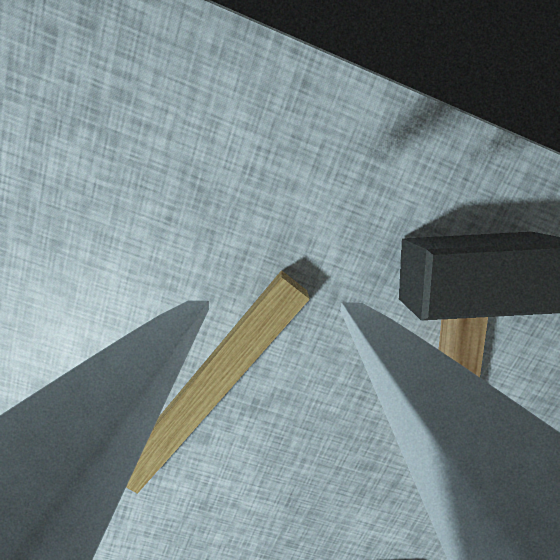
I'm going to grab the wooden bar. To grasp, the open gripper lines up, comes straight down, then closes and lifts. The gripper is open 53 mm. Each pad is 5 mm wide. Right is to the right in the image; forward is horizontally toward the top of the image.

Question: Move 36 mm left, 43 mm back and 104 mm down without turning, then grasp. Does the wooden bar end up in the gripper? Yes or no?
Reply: No

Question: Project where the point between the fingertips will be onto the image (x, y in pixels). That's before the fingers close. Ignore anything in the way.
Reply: [227, 310]

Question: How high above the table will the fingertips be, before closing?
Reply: 10 mm

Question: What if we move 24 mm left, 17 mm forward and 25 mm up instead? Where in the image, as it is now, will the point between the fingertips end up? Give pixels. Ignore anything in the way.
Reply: [197, 284]

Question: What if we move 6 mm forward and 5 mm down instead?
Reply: [275, 288]

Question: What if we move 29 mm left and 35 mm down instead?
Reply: [218, 280]

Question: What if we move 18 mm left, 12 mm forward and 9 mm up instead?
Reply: [224, 285]

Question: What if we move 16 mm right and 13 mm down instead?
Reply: [310, 295]

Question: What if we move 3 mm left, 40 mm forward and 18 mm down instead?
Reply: [268, 202]

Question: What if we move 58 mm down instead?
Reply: [275, 269]

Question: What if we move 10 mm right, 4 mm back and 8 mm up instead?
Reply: [300, 322]
